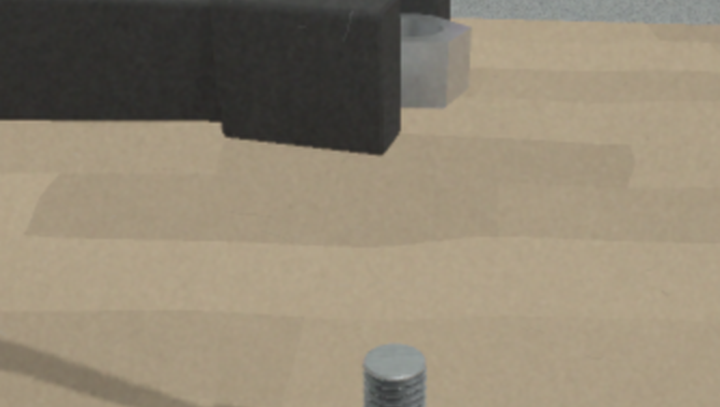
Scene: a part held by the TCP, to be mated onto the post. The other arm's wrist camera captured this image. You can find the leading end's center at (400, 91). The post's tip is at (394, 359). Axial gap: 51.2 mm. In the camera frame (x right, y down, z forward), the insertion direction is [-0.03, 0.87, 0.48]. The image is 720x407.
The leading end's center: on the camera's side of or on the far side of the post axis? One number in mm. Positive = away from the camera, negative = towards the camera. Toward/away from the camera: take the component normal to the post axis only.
0
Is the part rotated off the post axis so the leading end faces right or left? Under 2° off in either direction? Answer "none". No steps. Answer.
none
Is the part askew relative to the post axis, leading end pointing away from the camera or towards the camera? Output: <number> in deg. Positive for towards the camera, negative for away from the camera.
3
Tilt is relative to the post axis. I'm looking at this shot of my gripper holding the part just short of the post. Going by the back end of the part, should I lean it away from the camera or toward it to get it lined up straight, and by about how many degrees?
Toward the camera, 3°
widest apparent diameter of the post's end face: 63 px
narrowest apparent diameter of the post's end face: 35 px
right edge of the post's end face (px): (426, 359)
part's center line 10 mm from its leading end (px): (401, 28)
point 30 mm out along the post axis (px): (395, 212)
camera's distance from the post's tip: 18.5 cm
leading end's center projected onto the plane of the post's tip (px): (398, 358)
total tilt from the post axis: 3°
